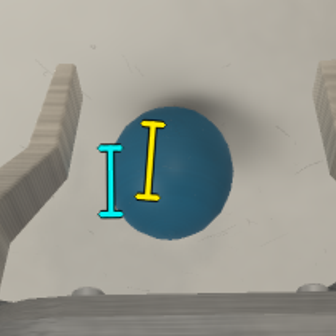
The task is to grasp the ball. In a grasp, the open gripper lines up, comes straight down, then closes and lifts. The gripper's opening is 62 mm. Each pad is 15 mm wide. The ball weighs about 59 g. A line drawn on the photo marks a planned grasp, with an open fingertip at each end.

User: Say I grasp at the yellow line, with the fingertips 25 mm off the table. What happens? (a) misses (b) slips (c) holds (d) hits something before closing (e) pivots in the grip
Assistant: c
